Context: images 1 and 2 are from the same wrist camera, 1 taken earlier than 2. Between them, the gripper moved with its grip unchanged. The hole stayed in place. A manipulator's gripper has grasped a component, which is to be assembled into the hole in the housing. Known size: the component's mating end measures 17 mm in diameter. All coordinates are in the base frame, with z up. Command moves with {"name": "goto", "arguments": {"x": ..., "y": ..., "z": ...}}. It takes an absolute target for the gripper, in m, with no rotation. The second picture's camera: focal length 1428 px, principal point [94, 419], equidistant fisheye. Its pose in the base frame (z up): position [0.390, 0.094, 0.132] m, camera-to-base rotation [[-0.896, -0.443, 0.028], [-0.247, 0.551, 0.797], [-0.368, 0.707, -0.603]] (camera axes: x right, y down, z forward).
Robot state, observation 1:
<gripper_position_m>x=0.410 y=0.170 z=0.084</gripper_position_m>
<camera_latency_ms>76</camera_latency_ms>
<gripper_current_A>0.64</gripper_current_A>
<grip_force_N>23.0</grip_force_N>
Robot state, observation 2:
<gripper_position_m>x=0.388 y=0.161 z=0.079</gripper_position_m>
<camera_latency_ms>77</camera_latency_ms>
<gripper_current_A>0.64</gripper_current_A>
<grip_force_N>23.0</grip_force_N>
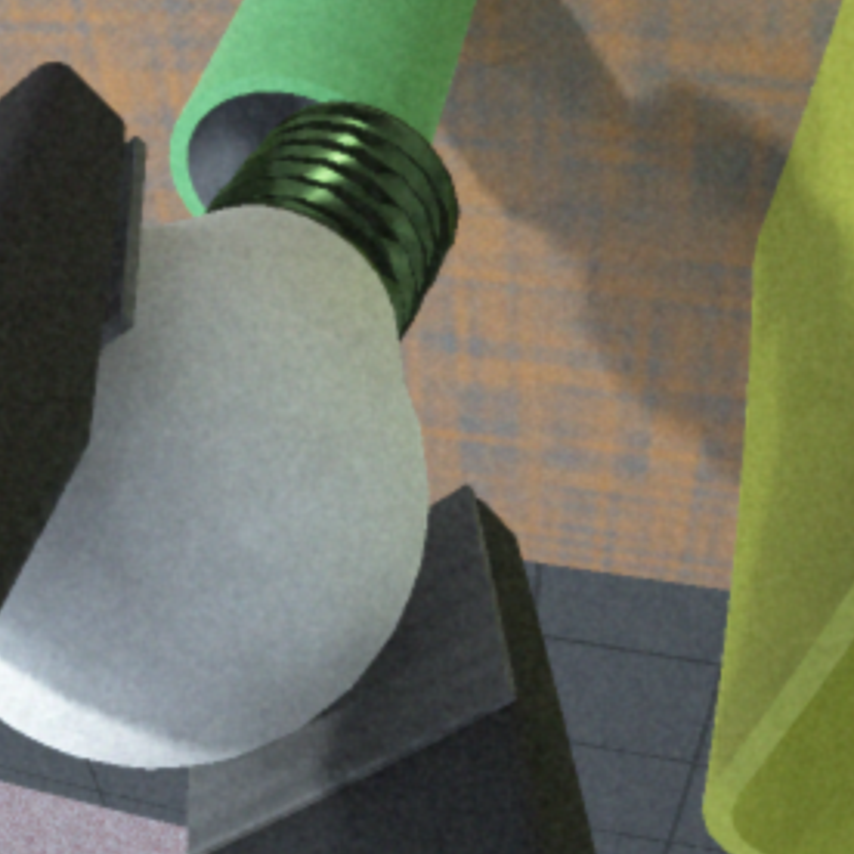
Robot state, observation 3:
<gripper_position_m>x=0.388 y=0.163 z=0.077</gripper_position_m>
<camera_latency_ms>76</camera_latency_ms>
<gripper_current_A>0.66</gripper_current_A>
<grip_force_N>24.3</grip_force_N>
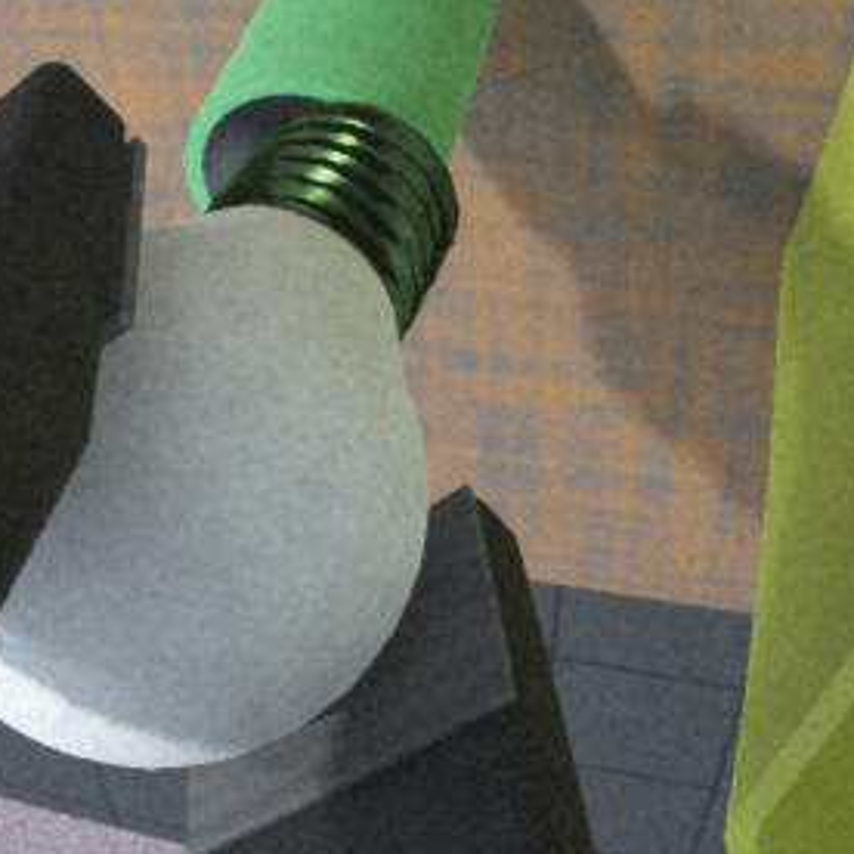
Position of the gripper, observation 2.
x=0.388 y=0.161 z=0.079
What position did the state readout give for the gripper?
x=0.388 y=0.163 z=0.077
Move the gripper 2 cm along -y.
{"name": "goto", "arguments": {"x": 0.388, "y": 0.143, "z": 0.077}}
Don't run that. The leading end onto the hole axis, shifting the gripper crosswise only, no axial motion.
{"name": "goto", "arguments": {"x": 0.392, "y": 0.166, "z": 0.077}}
